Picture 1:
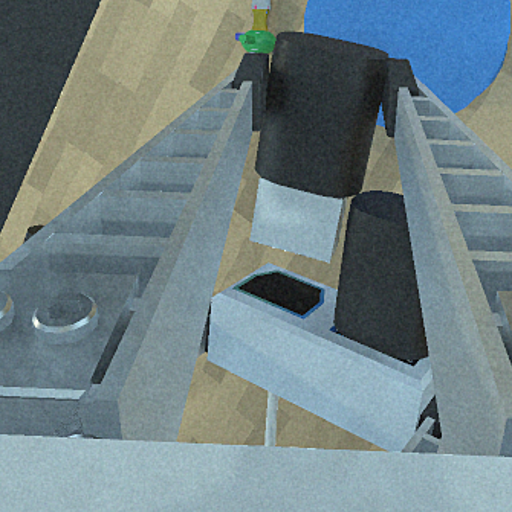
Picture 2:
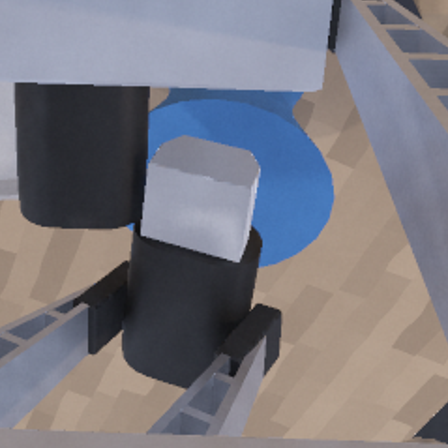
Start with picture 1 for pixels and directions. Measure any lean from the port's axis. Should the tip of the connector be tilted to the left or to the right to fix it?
The tip should be tilted to the right.

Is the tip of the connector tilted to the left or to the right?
The tip is tilted to the left.

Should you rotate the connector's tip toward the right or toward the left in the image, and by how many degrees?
Toward the right, 4°

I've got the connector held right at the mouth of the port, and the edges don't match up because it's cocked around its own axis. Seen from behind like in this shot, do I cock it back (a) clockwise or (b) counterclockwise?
a

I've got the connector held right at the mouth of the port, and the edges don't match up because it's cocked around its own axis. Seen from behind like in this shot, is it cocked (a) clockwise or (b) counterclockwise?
b

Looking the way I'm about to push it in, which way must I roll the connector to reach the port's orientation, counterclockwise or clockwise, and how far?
Clockwise, 17°.

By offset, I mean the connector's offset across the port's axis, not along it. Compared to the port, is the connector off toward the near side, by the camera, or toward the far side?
Toward the near side, 6.8 mm.

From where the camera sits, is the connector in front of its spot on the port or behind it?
in front

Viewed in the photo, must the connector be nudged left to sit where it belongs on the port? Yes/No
Yes

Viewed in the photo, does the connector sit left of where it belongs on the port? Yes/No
No

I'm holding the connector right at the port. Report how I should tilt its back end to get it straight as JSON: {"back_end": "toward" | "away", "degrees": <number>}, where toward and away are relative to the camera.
{"back_end": "away", "degrees": 2}
